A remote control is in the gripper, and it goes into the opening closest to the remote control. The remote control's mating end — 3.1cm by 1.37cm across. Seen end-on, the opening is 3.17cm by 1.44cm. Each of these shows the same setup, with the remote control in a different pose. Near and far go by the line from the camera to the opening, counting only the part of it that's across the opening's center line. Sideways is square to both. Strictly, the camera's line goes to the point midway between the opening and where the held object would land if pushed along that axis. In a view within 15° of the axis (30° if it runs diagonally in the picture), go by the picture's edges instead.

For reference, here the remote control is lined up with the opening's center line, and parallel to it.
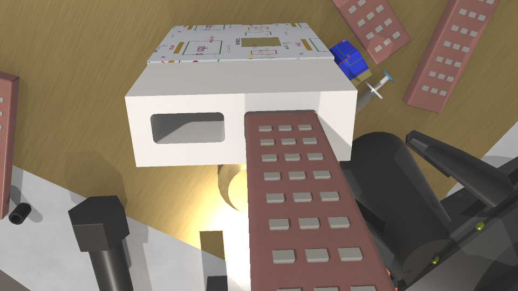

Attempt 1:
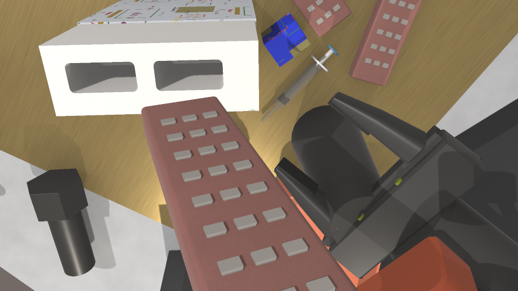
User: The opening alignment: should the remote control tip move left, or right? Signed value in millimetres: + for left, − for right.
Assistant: 3

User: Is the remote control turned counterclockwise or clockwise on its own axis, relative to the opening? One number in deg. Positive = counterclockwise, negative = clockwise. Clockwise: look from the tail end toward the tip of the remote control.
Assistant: 0

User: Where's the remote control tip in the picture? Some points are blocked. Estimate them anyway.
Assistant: (181, 115)

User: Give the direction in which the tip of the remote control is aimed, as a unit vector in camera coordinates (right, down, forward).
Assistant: [-0.35, -0.48, 0.80]

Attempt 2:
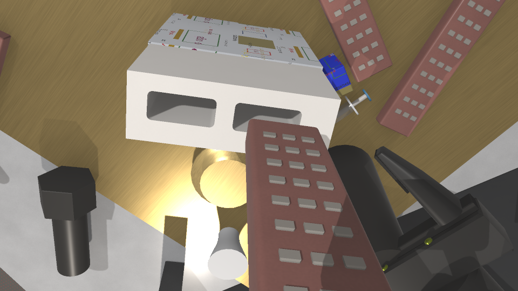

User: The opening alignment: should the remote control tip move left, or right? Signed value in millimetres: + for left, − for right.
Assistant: 5

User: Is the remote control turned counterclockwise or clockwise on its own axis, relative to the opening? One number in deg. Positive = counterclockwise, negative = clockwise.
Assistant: 0

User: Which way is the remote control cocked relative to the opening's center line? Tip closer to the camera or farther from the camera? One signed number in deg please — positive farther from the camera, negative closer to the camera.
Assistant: 2

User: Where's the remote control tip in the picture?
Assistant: (281, 136)

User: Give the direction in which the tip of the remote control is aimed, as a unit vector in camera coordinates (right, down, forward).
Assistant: [-0.03, -0.42, 0.91]

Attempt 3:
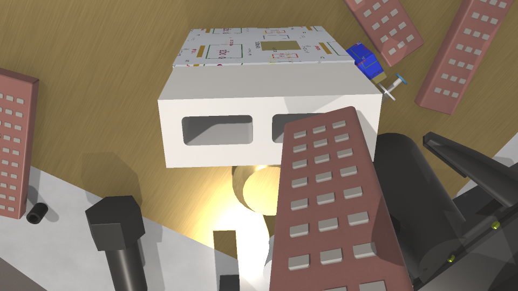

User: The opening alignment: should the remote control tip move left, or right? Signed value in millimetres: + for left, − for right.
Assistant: 6

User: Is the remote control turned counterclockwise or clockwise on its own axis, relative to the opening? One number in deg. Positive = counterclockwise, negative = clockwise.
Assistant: 18

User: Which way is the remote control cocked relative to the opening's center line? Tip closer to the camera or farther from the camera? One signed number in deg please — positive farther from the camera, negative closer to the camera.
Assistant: 3

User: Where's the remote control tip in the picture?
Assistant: (322, 127)

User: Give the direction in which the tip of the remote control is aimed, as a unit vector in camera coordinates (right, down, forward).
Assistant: [0.11, -0.44, 0.89]

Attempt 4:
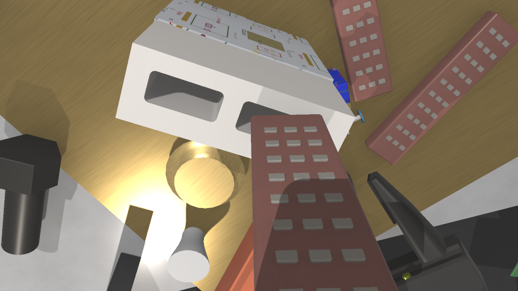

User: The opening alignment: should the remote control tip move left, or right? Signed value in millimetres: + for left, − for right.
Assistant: 5

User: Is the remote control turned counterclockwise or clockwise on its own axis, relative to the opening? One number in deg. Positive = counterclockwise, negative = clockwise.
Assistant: 21

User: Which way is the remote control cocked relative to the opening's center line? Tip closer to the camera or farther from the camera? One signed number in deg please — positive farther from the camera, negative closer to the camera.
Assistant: 1

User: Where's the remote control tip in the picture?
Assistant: (286, 128)

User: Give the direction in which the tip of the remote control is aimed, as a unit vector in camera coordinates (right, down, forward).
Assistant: [-0.01, -0.44, 0.90]

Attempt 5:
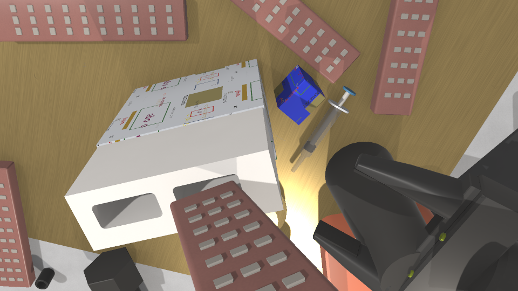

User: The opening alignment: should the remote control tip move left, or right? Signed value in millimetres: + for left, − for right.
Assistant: 0

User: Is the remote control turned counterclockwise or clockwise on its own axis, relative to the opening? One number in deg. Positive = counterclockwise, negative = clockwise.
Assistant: 0

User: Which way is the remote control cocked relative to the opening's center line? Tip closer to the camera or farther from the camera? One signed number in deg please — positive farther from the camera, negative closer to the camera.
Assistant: 18

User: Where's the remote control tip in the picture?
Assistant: (206, 204)

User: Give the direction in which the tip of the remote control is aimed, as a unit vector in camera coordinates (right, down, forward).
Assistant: [-0.29, -0.17, 0.94]

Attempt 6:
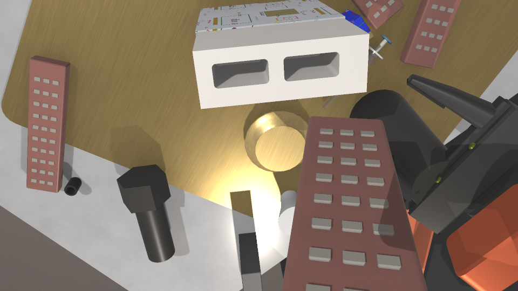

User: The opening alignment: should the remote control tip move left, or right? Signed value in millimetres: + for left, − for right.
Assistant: 1

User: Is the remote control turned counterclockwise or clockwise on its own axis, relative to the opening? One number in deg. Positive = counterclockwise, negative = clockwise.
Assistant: -4

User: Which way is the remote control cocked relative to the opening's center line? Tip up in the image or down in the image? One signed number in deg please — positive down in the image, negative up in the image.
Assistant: 1

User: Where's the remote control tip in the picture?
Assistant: (344, 131)

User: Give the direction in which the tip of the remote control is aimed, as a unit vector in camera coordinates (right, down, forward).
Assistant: [0.18, -0.43, 0.88]

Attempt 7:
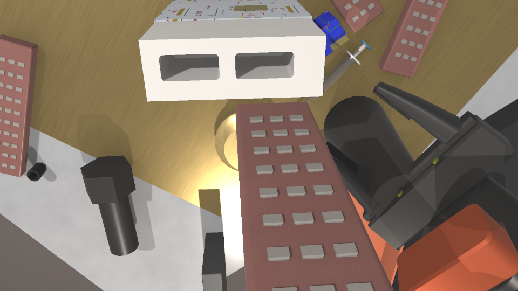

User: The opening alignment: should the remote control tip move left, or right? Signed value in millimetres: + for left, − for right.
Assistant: -2

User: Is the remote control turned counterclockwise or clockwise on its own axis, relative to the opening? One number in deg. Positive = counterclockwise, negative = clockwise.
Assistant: 0

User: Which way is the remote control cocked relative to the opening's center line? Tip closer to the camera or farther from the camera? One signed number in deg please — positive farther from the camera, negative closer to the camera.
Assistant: -2

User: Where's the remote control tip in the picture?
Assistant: (271, 117)

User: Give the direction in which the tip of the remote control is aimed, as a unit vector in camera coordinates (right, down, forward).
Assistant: [-0.06, -0.48, 0.87]
